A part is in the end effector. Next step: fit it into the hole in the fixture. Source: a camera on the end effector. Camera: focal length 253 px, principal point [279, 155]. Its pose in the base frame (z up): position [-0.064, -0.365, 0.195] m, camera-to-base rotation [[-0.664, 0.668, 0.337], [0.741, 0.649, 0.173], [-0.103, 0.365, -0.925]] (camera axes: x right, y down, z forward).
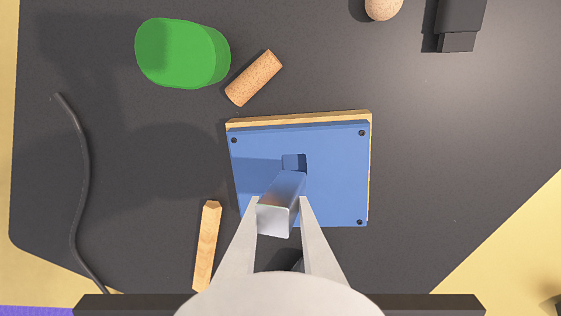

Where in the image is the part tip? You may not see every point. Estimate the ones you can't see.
[293, 182]
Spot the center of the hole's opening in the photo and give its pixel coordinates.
[294, 165]
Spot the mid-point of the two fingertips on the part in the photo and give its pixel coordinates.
[279, 202]
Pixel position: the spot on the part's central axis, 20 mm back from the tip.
[285, 197]
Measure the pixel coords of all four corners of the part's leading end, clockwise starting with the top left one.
[281, 170], [305, 172], [304, 195], [281, 192]
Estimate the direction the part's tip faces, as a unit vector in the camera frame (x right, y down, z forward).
[0.27, -0.30, 0.91]
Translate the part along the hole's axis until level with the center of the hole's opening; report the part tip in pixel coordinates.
[294, 170]
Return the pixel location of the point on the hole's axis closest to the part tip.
[292, 178]
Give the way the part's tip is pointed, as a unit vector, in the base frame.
[-0.07, 0.17, -0.98]
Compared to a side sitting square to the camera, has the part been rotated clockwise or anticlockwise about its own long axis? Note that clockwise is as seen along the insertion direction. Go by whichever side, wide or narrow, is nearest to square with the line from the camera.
Anticlockwise
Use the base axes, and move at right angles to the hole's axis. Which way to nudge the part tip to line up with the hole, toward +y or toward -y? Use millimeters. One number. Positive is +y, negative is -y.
-2.5
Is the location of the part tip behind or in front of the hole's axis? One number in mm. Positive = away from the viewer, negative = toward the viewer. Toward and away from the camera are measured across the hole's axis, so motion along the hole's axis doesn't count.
+3.4
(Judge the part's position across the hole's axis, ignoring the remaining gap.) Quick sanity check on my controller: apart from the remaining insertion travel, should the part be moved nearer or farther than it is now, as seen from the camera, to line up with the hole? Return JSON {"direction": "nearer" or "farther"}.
{"direction": "nearer"}
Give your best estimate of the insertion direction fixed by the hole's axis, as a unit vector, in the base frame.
[0.00, 0.00, -1.00]
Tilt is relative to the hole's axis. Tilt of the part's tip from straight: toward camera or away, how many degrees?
Away, 2.4°
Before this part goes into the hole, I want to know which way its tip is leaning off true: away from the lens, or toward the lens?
Away from the lens
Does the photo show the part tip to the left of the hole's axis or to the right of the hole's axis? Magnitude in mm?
Right, 0.5 mm
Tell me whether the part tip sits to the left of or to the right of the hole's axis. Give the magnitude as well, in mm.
Right, 0.5 mm
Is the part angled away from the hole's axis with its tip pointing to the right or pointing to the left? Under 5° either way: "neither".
Right
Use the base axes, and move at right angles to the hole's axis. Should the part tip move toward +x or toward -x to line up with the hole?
-x
